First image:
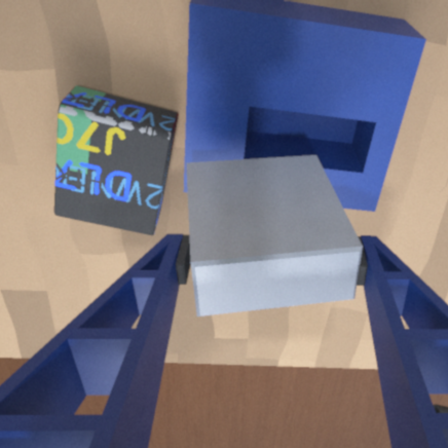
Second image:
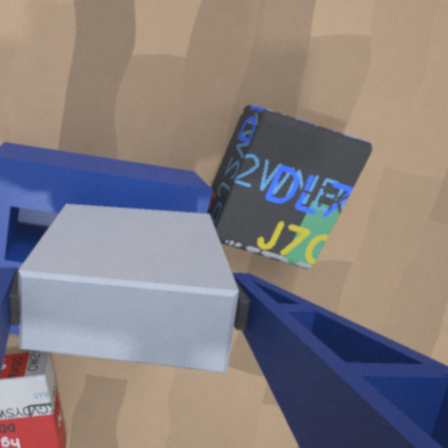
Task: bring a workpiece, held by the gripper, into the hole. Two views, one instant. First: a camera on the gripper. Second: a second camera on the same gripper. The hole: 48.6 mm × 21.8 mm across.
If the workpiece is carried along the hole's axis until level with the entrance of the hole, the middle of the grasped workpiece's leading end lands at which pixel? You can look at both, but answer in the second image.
[130, 221]
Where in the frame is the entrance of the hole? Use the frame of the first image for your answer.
[308, 141]
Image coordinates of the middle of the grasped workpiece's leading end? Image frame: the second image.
[134, 236]
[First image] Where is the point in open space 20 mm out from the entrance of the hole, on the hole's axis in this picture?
[313, 165]
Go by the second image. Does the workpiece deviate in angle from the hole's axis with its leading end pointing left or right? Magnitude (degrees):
7° right
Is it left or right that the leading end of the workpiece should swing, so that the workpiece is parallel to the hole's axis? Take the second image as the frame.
left
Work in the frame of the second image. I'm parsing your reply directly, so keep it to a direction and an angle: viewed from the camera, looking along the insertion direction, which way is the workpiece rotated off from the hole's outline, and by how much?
counterclockwise 7°
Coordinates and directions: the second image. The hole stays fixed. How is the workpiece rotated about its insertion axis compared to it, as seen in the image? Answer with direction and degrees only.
counterclockwise 7 degrees
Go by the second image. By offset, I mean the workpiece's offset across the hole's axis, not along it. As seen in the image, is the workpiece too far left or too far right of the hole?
Too far right
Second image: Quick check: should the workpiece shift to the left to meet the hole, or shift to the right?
It should shift to the left.
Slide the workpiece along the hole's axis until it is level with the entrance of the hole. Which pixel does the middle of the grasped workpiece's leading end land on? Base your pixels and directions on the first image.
[253, 163]
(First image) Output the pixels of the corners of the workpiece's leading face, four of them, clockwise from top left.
[189, 163], [313, 156], [310, 198], [193, 206]
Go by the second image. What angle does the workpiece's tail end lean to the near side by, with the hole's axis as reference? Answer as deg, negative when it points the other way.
1
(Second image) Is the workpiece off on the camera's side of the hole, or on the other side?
the camera's side
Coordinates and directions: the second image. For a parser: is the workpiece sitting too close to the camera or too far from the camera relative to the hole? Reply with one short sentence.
It is too close to the camera.
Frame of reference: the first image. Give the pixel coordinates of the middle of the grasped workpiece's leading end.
[252, 181]
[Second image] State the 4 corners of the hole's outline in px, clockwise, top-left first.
[10, 206], [140, 225], [129, 279], [4, 260]
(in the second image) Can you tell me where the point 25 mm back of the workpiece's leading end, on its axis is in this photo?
[130, 265]
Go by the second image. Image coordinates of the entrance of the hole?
[71, 243]
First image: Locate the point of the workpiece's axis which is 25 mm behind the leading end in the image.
[262, 219]
